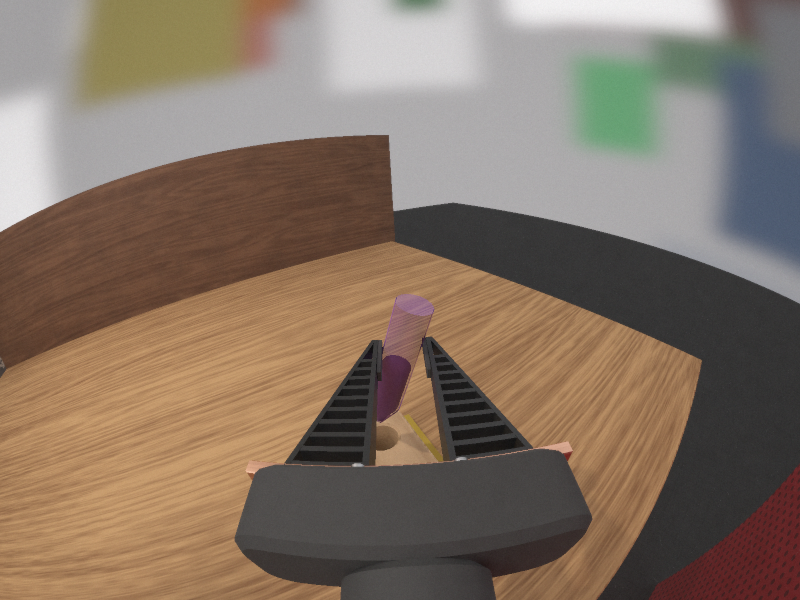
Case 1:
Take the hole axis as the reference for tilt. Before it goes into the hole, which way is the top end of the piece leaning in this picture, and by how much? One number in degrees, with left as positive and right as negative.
-15°

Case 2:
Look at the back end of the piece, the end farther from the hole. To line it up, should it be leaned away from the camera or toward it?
Away

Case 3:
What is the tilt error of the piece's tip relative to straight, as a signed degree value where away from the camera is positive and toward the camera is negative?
+7°
